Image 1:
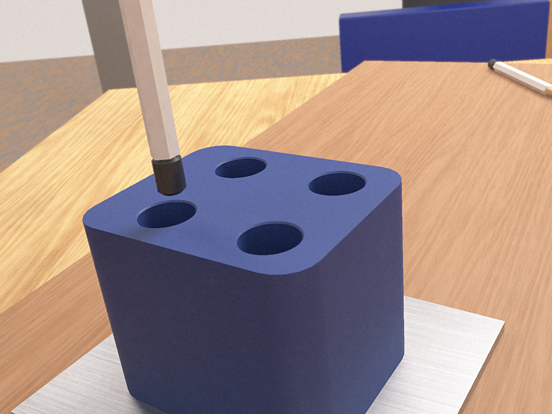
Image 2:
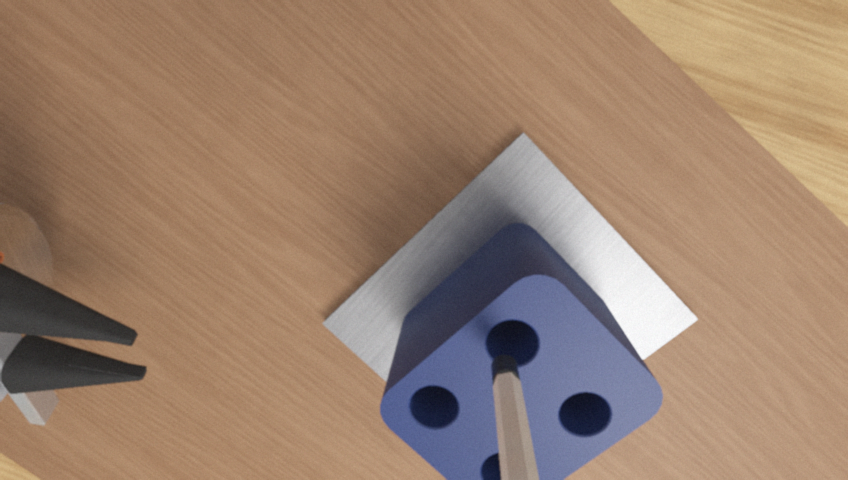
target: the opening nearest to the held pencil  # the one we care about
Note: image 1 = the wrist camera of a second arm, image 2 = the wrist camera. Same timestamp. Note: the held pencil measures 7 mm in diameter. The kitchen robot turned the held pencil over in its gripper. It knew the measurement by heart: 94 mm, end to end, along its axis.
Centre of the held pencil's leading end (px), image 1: (172, 191)
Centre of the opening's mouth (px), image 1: (166, 213)
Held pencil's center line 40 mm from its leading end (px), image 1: (139, 19)
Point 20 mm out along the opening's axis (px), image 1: (150, 136)
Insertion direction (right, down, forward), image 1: [0.10, 0.89, 0.44]
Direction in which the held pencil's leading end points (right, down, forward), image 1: [0.10, 0.89, 0.44]
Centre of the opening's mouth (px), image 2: (512, 344)
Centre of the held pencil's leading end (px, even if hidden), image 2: (503, 364)
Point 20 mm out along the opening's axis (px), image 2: (519, 384)
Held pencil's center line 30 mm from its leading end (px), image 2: (514, 438)
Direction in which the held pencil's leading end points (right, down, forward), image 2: [0.08, -0.29, 0.96]
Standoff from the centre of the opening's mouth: 6.6 mm
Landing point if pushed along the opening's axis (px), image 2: (502, 352)
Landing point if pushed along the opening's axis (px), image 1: (177, 216)
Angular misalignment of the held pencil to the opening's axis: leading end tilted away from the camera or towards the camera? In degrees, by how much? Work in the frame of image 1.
0°
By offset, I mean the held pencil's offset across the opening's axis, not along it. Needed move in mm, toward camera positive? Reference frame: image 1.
-2.8 mm
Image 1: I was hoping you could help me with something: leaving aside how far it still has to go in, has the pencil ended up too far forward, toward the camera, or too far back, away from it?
forward
